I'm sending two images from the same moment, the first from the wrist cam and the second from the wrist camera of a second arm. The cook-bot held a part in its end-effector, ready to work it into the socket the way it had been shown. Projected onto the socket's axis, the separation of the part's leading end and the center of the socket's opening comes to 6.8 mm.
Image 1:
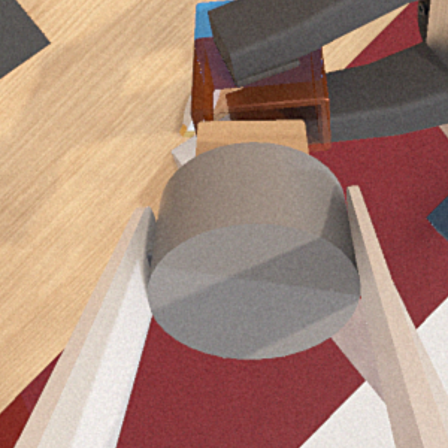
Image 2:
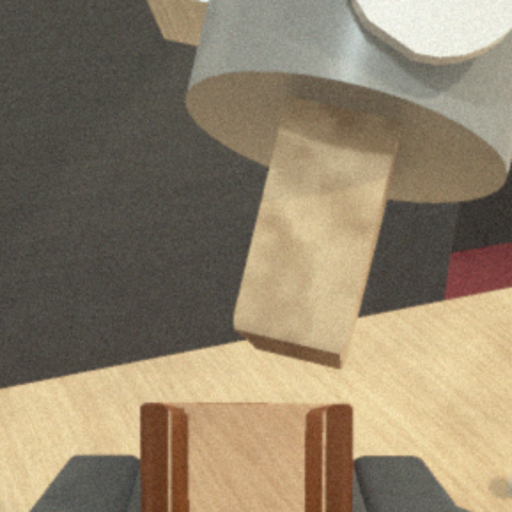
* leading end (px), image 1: [251, 140]
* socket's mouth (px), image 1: [263, 131]
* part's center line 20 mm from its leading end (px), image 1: [252, 195]
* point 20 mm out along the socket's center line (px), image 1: [265, 196]
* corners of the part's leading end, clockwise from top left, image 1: [201, 121], [301, 120], [299, 157], [203, 159]
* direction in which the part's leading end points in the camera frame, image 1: [-0.04, -0.56, 0.83]
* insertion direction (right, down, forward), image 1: [-0.04, -0.74, 0.67]
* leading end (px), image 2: [293, 351]
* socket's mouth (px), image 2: [247, 406]
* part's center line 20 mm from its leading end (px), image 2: [333, 190]
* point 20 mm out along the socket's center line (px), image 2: [247, 237]
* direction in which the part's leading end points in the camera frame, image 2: [-0.24, 0.97, 0.08]
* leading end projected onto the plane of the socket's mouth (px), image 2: [293, 406]
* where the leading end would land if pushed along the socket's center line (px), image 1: [251, 119]
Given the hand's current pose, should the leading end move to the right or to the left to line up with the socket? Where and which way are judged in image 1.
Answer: right
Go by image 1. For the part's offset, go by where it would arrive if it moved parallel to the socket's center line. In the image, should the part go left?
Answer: No
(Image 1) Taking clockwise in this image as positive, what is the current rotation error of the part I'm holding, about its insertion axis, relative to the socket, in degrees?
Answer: +6°
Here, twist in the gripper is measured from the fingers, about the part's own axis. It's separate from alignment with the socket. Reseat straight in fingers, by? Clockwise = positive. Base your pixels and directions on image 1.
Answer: -6°
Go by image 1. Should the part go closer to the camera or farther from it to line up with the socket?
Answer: Farther
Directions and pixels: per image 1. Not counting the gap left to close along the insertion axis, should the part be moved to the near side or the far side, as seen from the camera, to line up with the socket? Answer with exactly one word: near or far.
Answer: far
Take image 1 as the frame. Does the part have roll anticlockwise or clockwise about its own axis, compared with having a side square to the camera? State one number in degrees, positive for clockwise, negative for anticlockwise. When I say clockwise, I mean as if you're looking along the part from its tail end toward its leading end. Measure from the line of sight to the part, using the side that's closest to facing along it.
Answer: 1
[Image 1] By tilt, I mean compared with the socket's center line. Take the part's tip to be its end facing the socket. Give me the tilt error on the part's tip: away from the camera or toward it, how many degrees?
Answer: Away from the camera, 14°
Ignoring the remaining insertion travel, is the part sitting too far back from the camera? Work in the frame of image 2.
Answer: Yes.
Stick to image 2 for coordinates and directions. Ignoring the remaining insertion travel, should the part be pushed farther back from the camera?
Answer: No.
